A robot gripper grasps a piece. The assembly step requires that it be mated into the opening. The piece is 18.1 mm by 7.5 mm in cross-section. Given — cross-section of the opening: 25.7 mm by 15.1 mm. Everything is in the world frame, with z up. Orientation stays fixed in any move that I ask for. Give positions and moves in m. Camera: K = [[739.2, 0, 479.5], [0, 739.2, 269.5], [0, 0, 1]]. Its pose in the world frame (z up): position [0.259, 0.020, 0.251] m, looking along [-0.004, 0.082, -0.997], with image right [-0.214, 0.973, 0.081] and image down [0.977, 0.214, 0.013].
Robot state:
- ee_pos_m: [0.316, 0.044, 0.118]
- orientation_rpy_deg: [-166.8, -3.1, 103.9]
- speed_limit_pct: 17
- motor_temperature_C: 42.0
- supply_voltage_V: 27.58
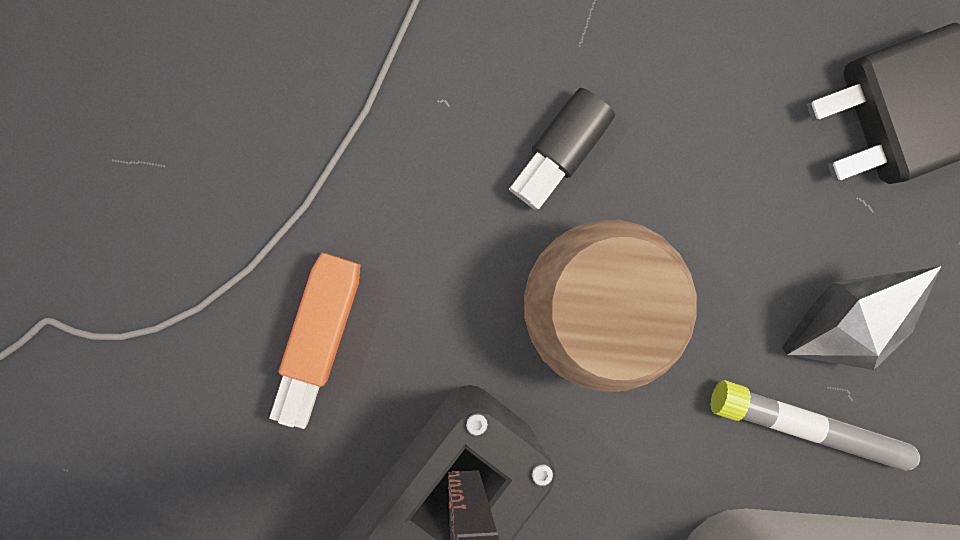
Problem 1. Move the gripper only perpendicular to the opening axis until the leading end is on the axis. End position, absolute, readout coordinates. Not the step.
[0.324, 0.046, 0.118]
